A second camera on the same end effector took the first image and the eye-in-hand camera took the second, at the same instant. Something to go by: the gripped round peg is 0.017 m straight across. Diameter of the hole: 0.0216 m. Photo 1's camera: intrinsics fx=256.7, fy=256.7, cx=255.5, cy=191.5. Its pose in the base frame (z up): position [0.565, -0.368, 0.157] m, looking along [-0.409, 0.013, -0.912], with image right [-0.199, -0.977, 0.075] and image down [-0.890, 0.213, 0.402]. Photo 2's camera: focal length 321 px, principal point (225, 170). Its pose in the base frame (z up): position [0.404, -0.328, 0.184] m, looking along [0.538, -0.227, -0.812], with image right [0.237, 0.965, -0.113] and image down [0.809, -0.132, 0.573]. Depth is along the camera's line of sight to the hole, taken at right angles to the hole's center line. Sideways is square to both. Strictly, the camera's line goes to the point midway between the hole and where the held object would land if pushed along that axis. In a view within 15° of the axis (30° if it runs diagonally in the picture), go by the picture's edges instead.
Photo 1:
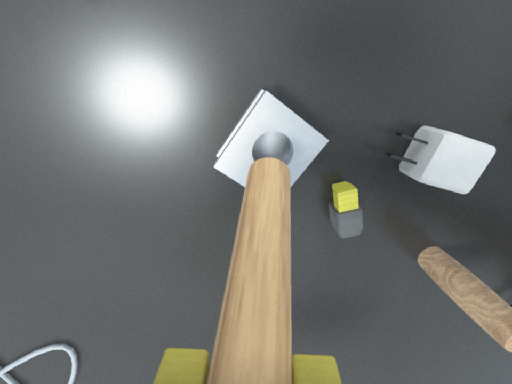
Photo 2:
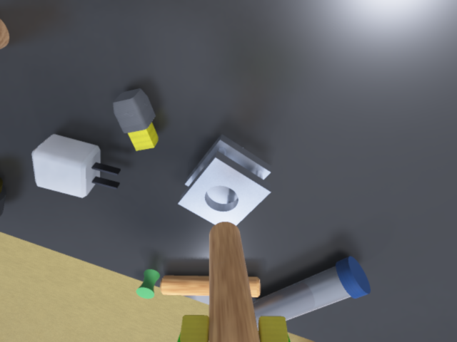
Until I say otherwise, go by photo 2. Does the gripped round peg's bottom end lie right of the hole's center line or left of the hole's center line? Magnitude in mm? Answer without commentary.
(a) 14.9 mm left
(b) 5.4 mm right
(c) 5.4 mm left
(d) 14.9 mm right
b
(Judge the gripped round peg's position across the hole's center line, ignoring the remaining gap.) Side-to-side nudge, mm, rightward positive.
-5.4 mm
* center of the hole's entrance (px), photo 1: (272, 152)
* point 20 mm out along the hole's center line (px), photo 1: (278, 163)
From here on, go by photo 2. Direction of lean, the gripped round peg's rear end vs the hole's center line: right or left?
right
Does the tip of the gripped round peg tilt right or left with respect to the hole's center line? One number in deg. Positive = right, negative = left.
-6
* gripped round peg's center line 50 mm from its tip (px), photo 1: (258, 286)
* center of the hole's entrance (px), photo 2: (221, 199)
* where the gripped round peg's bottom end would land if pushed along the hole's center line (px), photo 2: (230, 199)
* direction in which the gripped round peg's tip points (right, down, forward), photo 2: [-0.05, -0.30, 0.95]
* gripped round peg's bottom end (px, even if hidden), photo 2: (224, 233)
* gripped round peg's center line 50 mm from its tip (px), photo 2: (229, 292)
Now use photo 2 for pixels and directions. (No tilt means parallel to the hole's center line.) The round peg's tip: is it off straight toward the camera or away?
Away, by 19°.
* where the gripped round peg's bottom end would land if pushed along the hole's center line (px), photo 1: (262, 152)
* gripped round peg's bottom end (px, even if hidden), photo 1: (269, 172)
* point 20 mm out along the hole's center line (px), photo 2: (217, 221)
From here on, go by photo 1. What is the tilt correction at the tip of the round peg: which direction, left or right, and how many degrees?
Left, 16°
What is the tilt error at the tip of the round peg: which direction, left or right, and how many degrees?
Right, 16°
